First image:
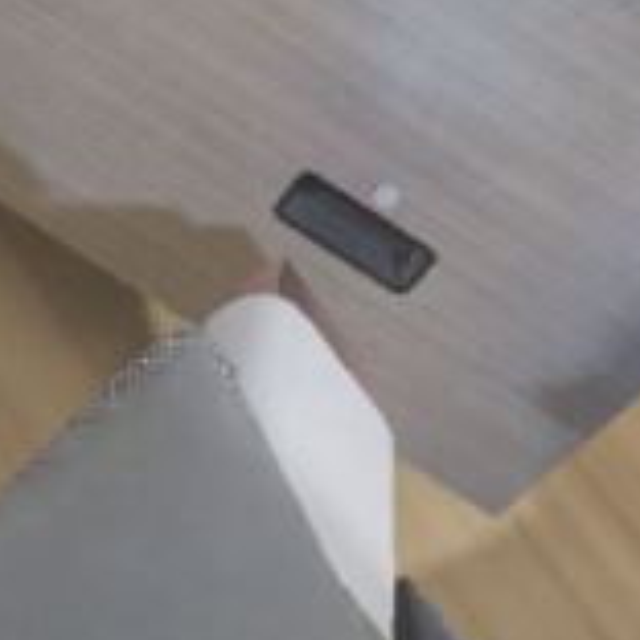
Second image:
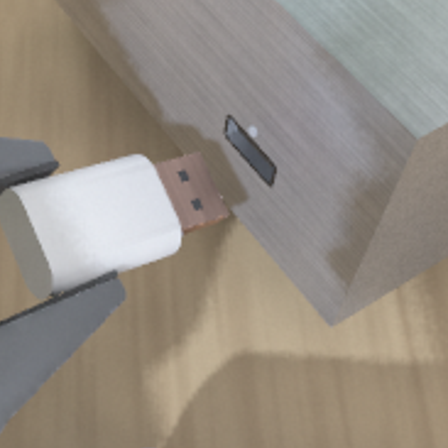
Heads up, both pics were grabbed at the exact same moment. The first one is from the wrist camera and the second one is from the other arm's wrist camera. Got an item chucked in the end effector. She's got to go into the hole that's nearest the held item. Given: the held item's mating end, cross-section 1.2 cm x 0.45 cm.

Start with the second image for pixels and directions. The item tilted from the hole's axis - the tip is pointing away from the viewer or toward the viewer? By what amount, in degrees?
Away, 17 degrees
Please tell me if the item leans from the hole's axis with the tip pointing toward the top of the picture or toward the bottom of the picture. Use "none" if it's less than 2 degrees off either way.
Down
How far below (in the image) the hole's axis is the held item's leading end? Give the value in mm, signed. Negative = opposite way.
+2.3
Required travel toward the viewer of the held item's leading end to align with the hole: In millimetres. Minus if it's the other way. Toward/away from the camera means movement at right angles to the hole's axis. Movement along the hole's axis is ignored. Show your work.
The second image: tip at (208, 187), hole at (249, 150)
The first image: tip at (305, 325), hole at (354, 233)
Let g be the gap along the axis, d the offset away from the second image's camera, and s the offset downward in the second image
s ≈ 2.3 mm
In the second image it looks 9.0 mm out along the axis: 0.89 g + 0.45 d = 9.0
In the first image it looks -1.2 mm across the axis (right is positive): -0.7 d + 0.72 s = -1.2
Solving: g = 8.0 mm, d = 4.1 mm
=> +4.1
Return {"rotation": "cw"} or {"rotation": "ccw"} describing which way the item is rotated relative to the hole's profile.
{"rotation": "cw"}
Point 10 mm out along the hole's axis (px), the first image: (327, 306)
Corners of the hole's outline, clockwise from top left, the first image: (307, 176), (430, 255), (399, 289), (279, 212)
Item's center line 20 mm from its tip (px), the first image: (287, 448)
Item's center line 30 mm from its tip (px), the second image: (63, 232)
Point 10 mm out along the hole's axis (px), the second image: (201, 176)
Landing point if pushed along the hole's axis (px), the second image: (246, 167)
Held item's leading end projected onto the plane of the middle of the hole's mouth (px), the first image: (327, 266)
